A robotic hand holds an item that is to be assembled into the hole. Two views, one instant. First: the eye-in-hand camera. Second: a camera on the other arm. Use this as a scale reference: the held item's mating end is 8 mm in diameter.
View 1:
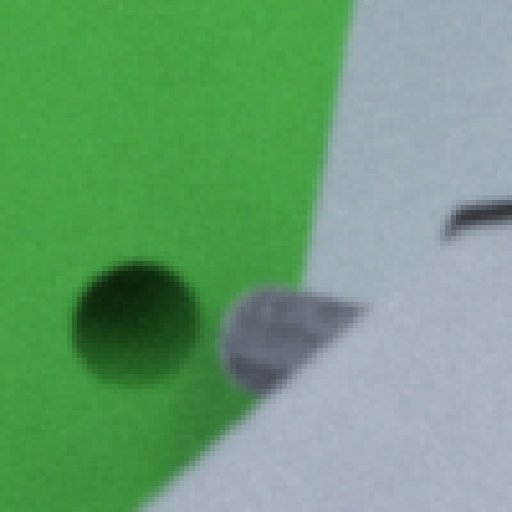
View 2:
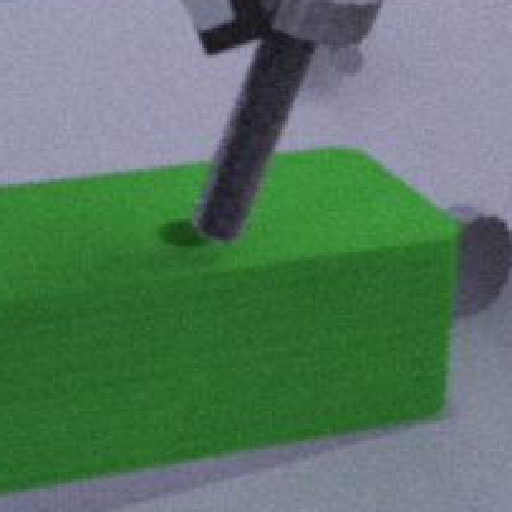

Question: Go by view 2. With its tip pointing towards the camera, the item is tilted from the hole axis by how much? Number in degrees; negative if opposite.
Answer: -10.2
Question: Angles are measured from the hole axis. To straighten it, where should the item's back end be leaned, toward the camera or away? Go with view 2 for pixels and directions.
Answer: It should be leaned away from the camera.
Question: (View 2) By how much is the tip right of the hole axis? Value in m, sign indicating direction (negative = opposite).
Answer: 0.004
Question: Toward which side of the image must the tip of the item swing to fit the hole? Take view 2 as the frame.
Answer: Right
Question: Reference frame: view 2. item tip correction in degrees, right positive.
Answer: 16.4
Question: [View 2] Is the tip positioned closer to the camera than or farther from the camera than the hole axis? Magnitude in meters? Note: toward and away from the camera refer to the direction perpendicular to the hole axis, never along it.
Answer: Closer, 0.007 m
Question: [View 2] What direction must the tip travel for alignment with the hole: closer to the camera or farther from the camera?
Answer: Farther
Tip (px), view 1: (266, 339)
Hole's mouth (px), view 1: (135, 325)
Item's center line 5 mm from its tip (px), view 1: (305, 350)
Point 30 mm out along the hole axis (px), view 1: (234, 492)
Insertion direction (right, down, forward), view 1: [-0.45, -0.34, 0.82]
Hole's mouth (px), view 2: (186, 233)
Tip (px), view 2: (215, 226)
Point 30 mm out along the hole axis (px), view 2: (190, 48)
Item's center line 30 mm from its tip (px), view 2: (281, 58)
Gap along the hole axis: 0.005 m
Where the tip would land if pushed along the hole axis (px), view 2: (214, 255)
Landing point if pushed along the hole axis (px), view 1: (251, 318)
